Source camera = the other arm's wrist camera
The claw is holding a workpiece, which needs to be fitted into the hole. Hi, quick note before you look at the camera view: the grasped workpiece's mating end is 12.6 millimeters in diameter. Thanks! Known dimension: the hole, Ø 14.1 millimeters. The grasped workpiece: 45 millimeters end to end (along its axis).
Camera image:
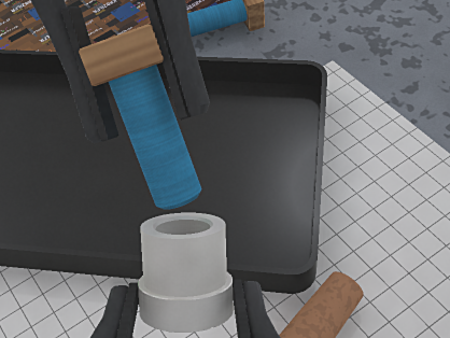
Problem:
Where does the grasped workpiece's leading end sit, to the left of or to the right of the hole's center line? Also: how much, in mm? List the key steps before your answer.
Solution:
Tip at (180, 201), hole at (182, 224)
Gap along the axis ≈ 6.2 mm
Pushed straight in, it lands at (181, 224)
Its miss has a component of 1.7 px to the left
Scale that way ≈ 3.88 px/mm
Offset = 1.7 / 3.88 = 0.4 mm
Answer: left, 0.4 mm

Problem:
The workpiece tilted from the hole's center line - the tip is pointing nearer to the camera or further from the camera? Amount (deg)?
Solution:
0°

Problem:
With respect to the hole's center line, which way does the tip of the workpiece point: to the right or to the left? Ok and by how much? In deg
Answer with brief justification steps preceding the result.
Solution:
Tip at (180, 201)
30 mm back along its center line: (139, 91)
If it were straight, that would be at (175, 84)
The difference has a component of 36.3 px to the left
At about 4.05 px/mm, that's 36.3 / 4.05 = 9.0 mm
Its rear end leans asin(9.0 / 30) = 17° that way, so its tip points to the right
Answer: right, 17°

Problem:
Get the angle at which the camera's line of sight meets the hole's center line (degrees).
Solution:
72°

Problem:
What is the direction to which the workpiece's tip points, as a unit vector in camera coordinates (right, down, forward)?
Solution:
[0.33, 0.92, 0.21]

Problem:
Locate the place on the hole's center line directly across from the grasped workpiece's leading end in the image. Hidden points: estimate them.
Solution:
(181, 201)

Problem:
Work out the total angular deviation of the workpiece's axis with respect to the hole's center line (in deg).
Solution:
17°
